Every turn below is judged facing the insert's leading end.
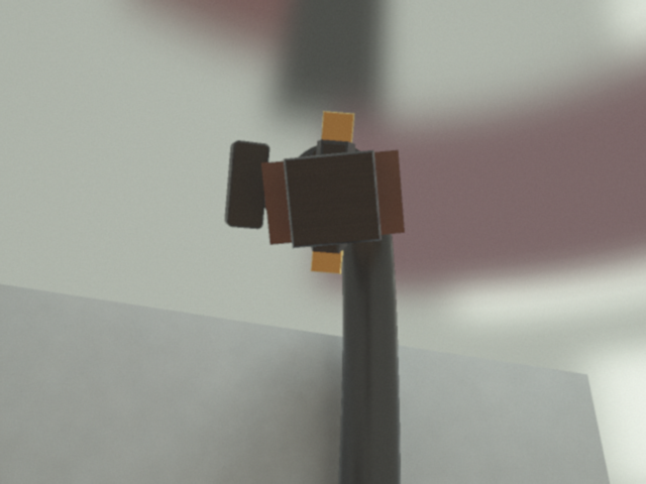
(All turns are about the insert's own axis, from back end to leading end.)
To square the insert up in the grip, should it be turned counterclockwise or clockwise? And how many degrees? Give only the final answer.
Clockwise, 10°
